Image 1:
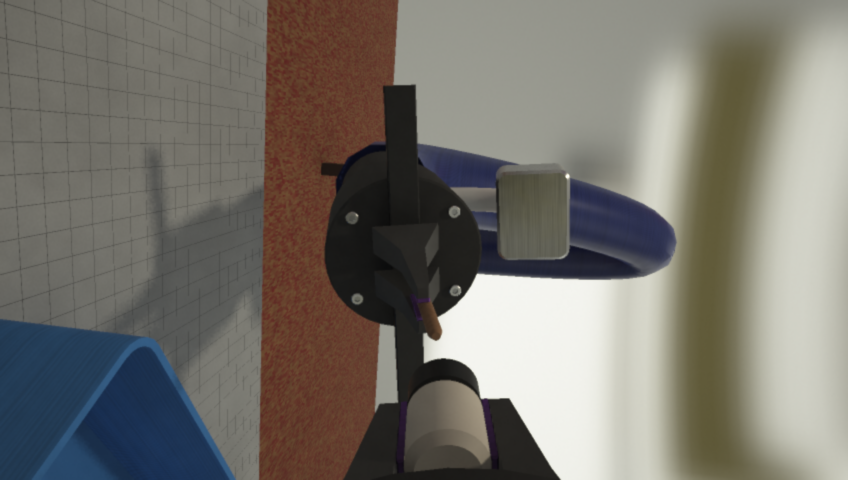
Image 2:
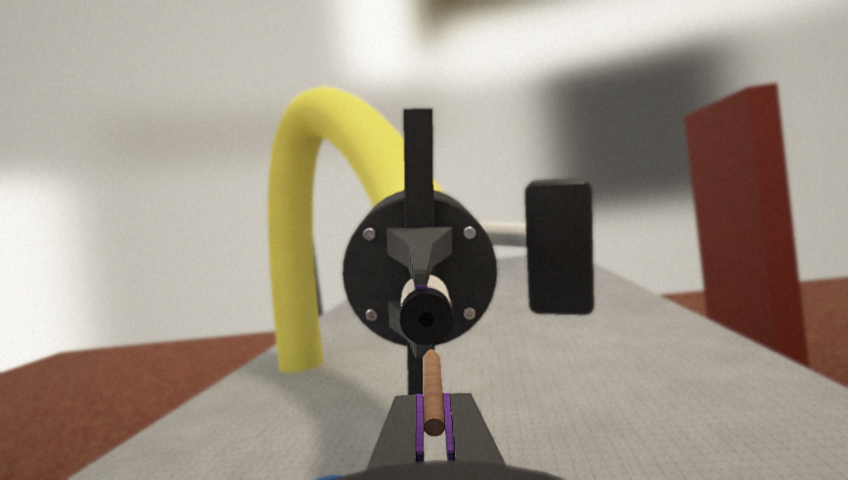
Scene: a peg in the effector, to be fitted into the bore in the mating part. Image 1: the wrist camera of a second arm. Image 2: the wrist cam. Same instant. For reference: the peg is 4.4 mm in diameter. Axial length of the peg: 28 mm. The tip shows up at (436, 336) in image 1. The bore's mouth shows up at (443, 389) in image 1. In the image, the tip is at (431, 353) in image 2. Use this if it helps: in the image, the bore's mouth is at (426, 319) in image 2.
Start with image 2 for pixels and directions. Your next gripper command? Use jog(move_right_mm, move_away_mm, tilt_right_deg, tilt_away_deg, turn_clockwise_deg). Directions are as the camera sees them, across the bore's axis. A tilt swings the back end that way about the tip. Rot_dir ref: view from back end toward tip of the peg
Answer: jog(-0.7, -1.3, 1, -9, 0)
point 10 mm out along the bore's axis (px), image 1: (442, 365)
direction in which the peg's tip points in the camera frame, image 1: [0.14, 0.26, -0.96]
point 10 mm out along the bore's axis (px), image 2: (427, 331)
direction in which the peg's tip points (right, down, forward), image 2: [0.00, -0.29, 0.96]
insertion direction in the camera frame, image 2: [-0.01, -0.14, 0.99]
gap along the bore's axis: 23 mm
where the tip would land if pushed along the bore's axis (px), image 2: (429, 323)
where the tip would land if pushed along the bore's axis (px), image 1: (438, 386)
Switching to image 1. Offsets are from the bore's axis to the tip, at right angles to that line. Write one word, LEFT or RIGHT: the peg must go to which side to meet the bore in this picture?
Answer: RIGHT
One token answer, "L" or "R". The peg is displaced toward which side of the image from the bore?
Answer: L
